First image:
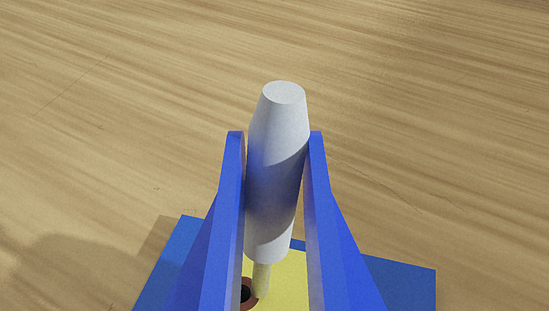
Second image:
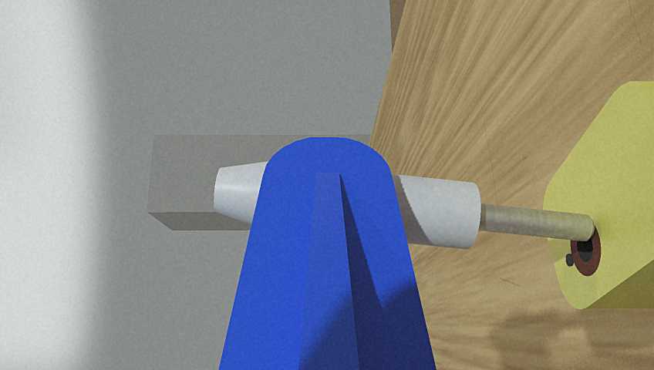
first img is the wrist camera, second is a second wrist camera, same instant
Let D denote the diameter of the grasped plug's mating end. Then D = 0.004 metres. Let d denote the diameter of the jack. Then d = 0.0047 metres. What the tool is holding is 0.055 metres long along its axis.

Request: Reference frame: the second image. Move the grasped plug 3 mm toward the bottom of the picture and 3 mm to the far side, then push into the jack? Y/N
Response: No. Tilt the grasped plug's tail end 6 degrees toward the bottom of the picture, pivoting on its leading end. Then make that move, and slide it straight in.
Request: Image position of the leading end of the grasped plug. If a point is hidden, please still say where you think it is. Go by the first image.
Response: (259, 291)
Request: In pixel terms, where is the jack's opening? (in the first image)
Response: (240, 293)
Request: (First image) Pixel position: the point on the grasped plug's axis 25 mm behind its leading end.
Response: (267, 221)
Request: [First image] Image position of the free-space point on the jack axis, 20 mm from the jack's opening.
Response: (235, 244)
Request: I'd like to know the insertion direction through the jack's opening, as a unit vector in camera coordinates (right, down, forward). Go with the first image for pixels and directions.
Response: [0.00, 0.71, 0.70]
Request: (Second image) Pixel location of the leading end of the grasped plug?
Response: (589, 228)
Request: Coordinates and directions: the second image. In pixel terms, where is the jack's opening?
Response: (585, 246)
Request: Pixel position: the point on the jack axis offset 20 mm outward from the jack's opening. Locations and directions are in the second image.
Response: (455, 247)
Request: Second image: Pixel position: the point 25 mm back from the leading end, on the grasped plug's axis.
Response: (421, 210)
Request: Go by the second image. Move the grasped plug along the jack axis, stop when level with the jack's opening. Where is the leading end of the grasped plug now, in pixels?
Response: (595, 228)
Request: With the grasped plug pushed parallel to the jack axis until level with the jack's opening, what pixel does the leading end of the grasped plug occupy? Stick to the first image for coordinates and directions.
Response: (259, 293)
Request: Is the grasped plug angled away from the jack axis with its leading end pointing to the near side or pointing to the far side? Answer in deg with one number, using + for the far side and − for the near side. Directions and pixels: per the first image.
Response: -3
